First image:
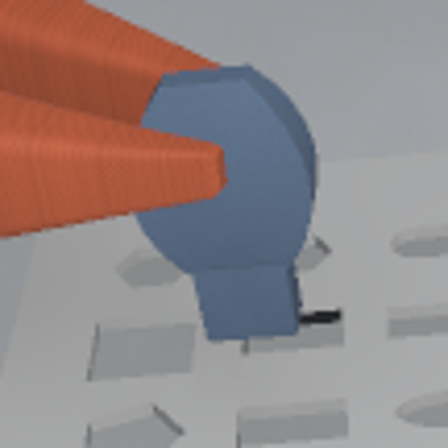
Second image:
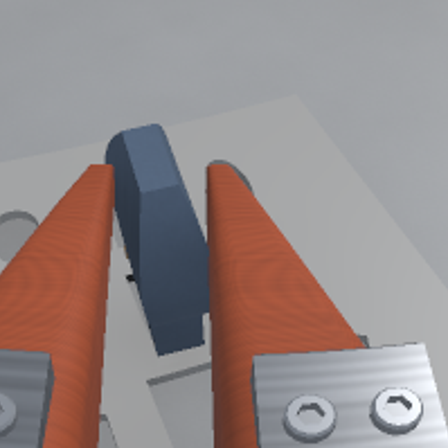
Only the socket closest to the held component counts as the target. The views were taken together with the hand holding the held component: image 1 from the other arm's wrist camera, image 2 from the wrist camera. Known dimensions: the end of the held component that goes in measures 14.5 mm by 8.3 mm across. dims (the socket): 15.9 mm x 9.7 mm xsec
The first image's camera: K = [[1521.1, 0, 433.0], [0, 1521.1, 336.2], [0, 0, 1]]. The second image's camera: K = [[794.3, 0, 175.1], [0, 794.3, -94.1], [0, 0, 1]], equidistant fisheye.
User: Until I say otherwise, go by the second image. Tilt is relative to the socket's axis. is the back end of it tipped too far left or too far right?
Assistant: left

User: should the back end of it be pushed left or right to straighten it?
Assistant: right

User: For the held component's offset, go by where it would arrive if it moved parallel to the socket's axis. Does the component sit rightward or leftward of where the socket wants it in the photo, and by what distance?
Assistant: Rightward, 1.2 mm

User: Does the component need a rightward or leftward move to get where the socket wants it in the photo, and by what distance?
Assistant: Leftward, 1.2 mm
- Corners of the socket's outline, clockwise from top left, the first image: (245, 318), (342, 309), (343, 345), (243, 354)
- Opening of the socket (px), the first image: (293, 331)

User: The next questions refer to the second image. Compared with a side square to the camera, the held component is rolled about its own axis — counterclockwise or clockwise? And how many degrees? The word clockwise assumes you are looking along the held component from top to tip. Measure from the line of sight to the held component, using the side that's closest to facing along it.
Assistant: Counterclockwise, 8°
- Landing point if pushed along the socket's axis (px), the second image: (170, 324)

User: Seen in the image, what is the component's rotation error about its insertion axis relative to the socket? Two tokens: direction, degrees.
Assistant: clockwise 4
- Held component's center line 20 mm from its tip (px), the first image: (233, 215)

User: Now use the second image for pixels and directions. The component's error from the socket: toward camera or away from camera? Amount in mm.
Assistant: Toward camera, 5.7 mm.

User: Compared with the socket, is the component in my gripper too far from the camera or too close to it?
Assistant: It's too close to the camera.

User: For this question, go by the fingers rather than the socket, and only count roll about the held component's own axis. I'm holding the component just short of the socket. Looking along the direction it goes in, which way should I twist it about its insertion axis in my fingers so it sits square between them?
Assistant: Clockwise
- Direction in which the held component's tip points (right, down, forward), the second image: [0.07, 0.88, 0.47]

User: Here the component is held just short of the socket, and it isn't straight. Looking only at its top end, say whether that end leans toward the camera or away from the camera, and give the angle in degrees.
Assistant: Toward the camera, 3°
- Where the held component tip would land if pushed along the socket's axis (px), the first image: (257, 333)
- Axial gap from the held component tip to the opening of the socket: 1.6 mm
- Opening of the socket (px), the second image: (163, 300)
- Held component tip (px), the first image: (256, 325)
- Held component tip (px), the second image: (170, 319)
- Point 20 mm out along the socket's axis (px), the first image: (278, 226)

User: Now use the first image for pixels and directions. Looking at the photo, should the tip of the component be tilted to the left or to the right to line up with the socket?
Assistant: To the left.

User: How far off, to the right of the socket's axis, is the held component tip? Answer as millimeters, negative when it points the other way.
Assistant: -5.7

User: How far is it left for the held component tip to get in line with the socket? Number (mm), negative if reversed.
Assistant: -5.7
